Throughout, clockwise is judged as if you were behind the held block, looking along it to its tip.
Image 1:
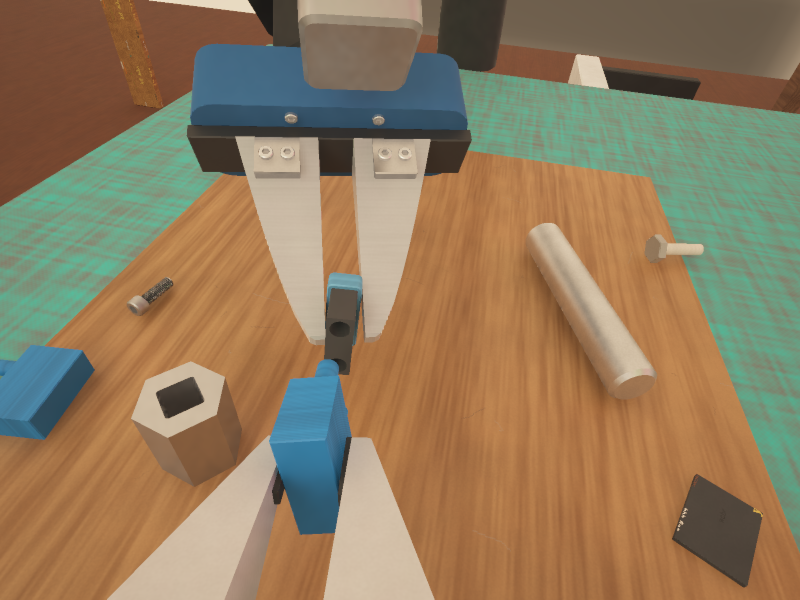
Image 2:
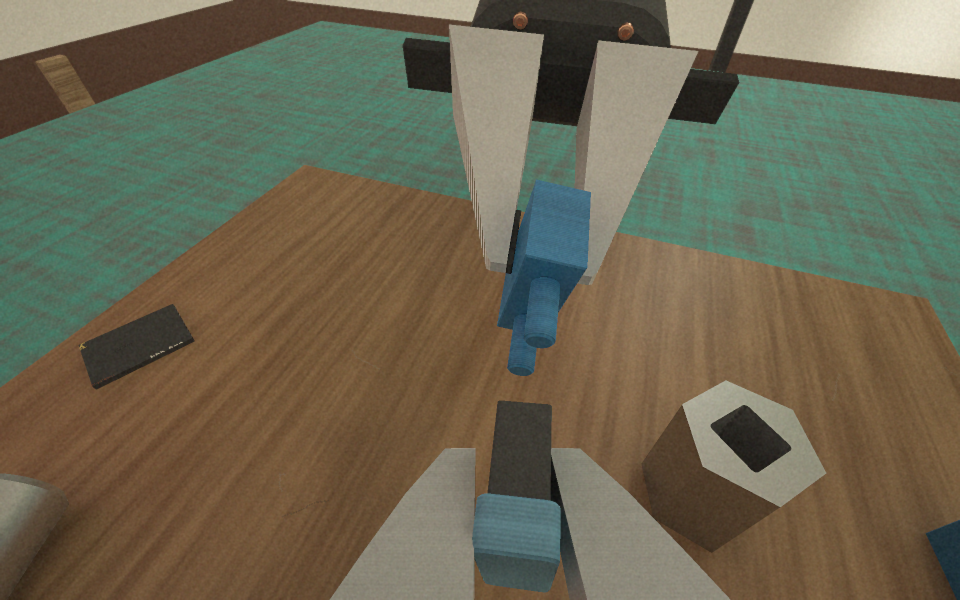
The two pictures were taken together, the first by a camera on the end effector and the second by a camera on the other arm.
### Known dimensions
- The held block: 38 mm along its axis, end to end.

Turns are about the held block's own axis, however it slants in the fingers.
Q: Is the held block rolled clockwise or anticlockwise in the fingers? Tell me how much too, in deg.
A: anticlockwise, 7°
